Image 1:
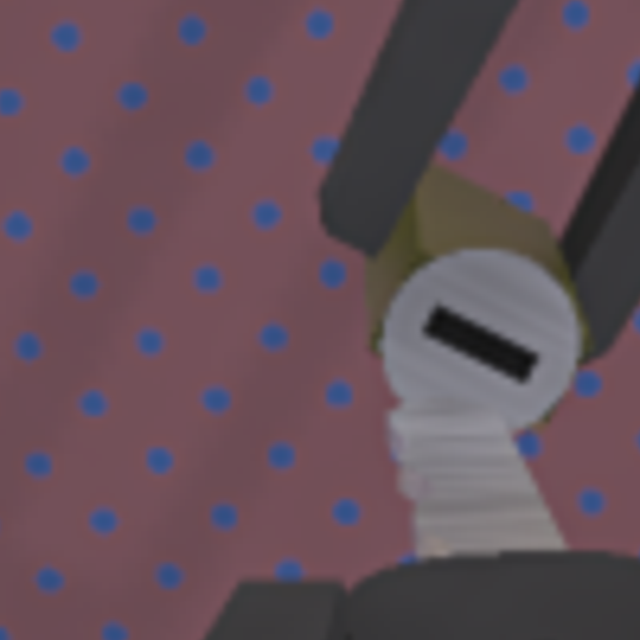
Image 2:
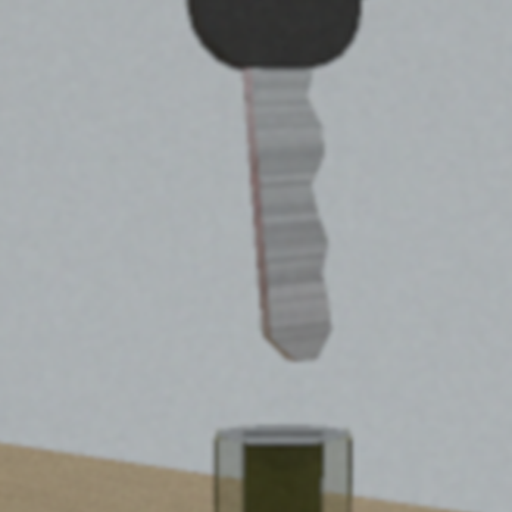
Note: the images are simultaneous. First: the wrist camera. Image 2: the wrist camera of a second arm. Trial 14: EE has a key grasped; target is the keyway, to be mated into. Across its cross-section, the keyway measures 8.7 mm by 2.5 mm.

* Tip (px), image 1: x=432, y=413
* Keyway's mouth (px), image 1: x=480, y=344
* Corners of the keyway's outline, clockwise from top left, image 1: x=436, y=302, x=541, y=356, x=524, y=385, x=419, y=332
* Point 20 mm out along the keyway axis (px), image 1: x=498, y=431
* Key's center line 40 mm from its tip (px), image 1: x=522, y=631
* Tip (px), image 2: x=302, y=360
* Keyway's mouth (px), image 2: x=283, y=433
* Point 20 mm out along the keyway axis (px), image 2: x=283, y=246
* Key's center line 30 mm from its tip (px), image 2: x=282, y=86
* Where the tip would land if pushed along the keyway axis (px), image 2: x=302, y=428
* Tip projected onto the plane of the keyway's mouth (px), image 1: x=427, y=380
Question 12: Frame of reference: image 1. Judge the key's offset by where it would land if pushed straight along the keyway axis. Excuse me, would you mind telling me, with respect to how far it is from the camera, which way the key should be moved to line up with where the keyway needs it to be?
Nearer the camera
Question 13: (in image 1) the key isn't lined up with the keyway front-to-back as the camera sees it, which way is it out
back, away from the camera
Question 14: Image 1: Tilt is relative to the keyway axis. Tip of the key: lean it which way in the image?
Right
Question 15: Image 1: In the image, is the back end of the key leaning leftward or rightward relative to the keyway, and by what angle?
Rightward, 4.8°
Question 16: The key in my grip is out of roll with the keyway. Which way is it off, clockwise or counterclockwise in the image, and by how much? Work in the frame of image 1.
Counterclockwise, by 29.1°.
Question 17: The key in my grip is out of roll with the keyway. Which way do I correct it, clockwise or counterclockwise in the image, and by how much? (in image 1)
Clockwise, by 29.1°.
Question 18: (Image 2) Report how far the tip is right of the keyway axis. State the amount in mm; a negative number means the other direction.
+2.1
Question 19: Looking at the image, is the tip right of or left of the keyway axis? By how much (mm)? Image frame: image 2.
Right, 2.1 mm
